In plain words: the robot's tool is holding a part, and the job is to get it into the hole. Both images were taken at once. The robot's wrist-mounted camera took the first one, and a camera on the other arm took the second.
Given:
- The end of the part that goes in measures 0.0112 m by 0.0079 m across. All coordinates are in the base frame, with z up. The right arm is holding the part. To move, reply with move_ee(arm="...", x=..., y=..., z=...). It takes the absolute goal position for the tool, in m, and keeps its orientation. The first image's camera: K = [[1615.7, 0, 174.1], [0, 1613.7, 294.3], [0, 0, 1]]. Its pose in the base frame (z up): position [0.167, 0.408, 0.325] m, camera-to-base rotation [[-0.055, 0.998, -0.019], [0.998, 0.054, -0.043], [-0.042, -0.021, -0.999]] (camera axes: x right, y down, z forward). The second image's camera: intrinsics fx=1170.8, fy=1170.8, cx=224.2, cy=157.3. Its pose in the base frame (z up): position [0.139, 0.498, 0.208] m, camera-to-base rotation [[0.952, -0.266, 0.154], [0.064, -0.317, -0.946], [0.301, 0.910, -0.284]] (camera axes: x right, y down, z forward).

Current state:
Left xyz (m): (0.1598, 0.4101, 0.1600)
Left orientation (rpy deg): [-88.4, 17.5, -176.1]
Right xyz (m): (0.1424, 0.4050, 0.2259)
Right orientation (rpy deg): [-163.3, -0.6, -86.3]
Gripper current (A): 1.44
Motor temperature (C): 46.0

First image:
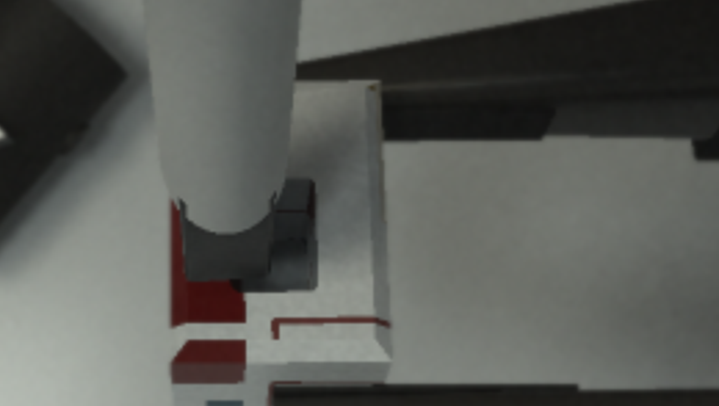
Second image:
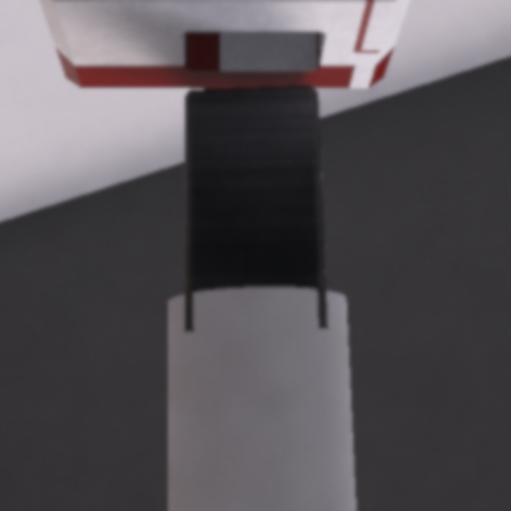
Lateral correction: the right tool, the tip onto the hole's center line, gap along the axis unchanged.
move_ee(arm="right", x=0.1421, y=0.4096, z=0.2258)
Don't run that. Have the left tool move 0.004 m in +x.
move_ee(arm="left", x=0.1638, y=0.4101, z=0.1600)
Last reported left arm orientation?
[-88.4, 17.5, -176.1]
